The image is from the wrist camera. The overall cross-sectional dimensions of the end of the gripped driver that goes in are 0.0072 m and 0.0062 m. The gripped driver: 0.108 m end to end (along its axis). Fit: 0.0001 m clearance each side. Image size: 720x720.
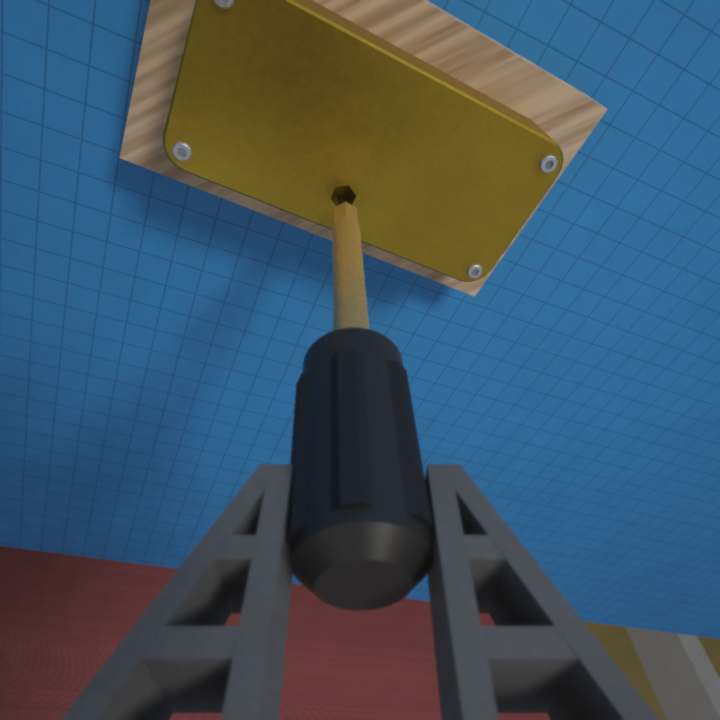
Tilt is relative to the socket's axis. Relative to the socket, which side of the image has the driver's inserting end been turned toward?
Right

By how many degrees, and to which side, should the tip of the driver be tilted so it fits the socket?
2° to the left

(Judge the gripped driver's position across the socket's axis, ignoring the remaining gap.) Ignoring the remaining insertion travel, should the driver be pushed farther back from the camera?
No.

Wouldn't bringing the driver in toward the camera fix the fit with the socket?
Yes

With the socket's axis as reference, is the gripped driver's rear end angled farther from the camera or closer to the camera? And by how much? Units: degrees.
1° closer

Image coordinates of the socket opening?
[343, 197]

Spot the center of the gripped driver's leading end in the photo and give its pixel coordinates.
[345, 213]

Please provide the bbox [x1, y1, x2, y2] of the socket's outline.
[331, 185, 355, 208]

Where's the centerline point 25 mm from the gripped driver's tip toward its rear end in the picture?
[347, 256]

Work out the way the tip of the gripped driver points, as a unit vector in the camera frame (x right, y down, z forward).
[-0.04, -0.63, 0.77]

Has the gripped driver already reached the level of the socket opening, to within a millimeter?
no

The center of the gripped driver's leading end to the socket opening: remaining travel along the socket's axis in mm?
6.3 mm

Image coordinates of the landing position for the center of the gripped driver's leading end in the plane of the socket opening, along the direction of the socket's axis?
[344, 203]

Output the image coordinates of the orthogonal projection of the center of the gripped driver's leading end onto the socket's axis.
[344, 206]

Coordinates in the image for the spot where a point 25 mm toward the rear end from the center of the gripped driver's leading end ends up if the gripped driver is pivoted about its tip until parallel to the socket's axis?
[351, 258]
